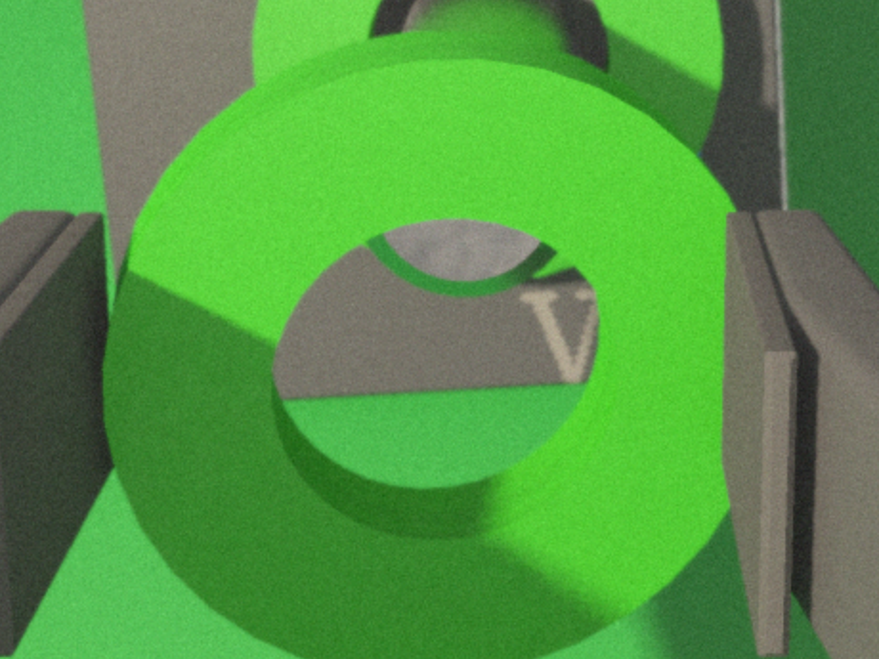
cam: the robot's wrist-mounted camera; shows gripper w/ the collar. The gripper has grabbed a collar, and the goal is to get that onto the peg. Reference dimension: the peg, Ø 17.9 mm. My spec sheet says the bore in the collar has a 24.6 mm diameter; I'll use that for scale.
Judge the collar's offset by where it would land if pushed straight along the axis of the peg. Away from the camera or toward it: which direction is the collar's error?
Away from the camera.
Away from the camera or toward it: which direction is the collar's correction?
Toward the camera.
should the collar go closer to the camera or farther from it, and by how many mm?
closer to the camera, 9.3 mm
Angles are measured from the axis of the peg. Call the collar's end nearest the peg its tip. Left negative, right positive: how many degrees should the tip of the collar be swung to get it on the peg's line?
10°
